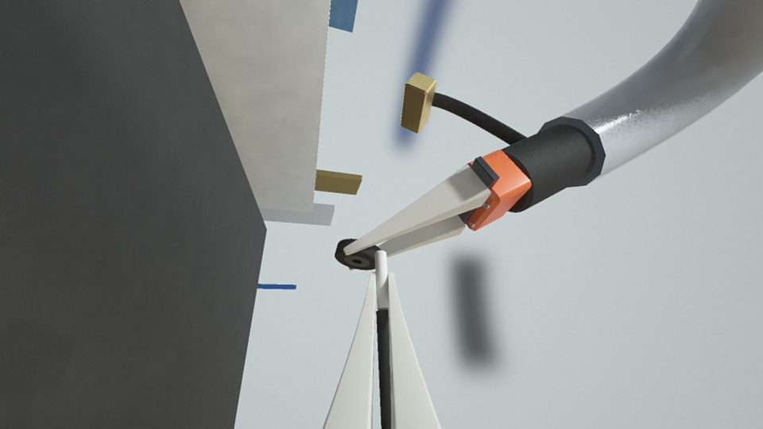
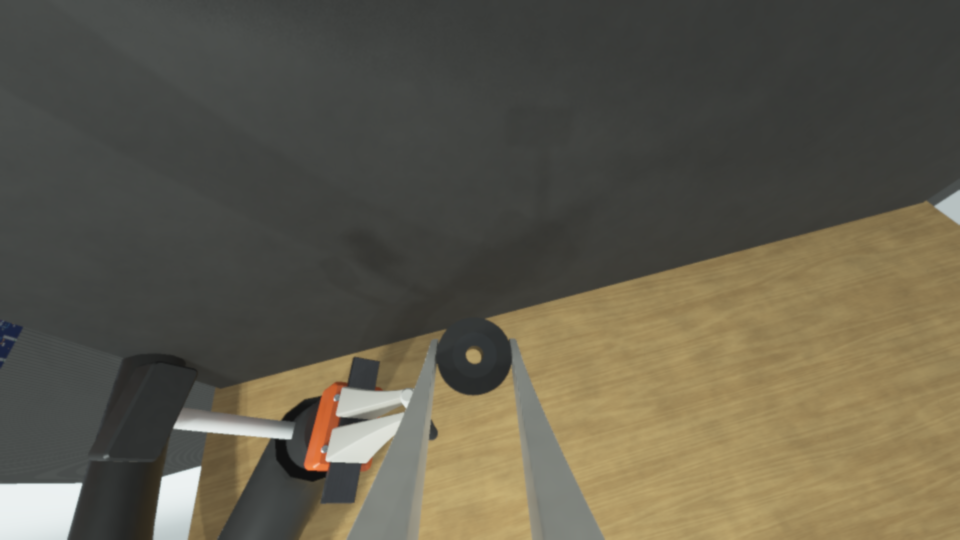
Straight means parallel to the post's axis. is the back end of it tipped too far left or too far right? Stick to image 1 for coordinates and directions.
right
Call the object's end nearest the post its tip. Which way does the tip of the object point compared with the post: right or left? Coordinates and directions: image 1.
Left
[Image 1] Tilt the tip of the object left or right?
Right
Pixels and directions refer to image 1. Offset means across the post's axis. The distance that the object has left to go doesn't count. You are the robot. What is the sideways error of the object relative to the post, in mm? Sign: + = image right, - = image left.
-16 mm
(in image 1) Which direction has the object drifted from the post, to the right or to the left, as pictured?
It has drifted to the left.
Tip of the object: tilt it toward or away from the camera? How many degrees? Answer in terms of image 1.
Away, 5.1°
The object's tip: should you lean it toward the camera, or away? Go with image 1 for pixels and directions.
away
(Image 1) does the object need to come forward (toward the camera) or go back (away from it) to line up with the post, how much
forward, 31 mm
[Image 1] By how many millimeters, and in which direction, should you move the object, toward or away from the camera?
31 mm toward the camera
